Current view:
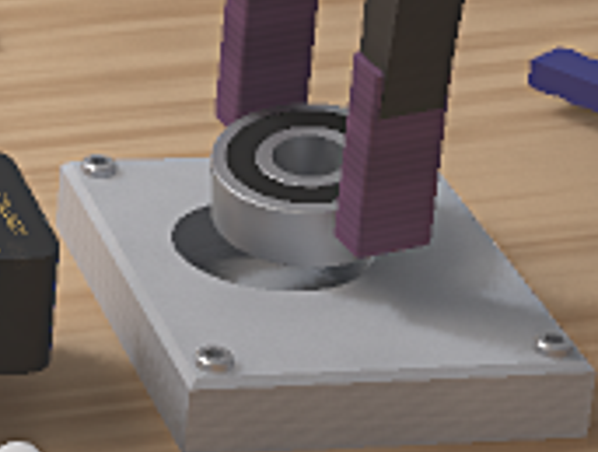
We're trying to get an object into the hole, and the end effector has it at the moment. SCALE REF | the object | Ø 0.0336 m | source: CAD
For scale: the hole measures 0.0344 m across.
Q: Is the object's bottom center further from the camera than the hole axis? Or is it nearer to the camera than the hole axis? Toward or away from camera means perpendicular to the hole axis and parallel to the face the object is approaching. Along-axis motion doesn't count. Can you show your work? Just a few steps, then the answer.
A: Bottom at [309, 210], hole at [271, 245]
Gap along the axis ≈ 5.8 mm
Pushed straight in, it lands at [306, 240]
Its miss has a component of 8.5 px further from the camera
Scale that way ≈ 2.56 px/mm
Offset = 8.5 / 2.56 = 3.3 mm
So: Further
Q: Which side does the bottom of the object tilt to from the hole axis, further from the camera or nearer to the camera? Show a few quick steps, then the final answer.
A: If it were straight, the object would be seen about 65° from end-on
It's seen about 55° from end-on
Its upper end leans 65 - 55 = 10° nearer to the camera, so its bottom points further from the camera
So: Further
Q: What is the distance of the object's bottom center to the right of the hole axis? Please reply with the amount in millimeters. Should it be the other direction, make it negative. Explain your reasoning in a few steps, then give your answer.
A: Bottom at [309, 210], hole at [271, 245]
Gap along the axis ≈ 5.8 mm
Pushed straight in, it lands at [306, 240]
Its miss has a component of 34.2 px to the right
Scale that way ≈ 5.89 px/mm
Offset = 34.2 / 5.89 = 5.8 mm
So: +5.8
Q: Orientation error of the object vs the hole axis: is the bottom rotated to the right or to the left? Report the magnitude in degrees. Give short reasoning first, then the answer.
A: Bottom at [309, 210]
10 mm back along its center line: [309, 161]
If it were straight, that would be at [315, 157]
The difference has a component of 5.3 px to the left
At about 5.94 px/mm, that's 5.3 / 5.94 = 0.9 mm
Its upper end leans asin(0.9 / 10) = 5° that way, so its bottom points to the right
So: Right, 5°
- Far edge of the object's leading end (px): [313, 155]
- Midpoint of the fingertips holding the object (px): [319, 178]
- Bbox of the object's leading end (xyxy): [211, 155, 408, 267]
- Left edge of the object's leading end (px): [211, 205]
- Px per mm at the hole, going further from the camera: 2.6
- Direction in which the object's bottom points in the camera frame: [0.07, 0.88, 0.47]
